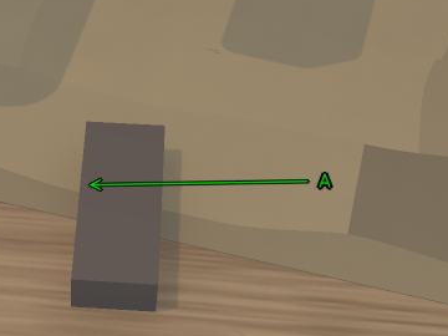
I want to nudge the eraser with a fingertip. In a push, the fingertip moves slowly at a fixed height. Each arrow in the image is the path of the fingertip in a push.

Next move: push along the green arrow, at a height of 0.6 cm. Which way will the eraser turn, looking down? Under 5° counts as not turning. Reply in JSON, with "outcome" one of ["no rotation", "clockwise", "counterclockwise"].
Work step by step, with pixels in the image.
The push goes from (307, 181) to (90, 184).
In the image, it goes mostly left.
The center of mass is at (119, 213).
The push's line passes above the center of mass.
Pushing left, above the center of mass, turns it counterclockwise.
Answer: {"outcome": "counterclockwise"}
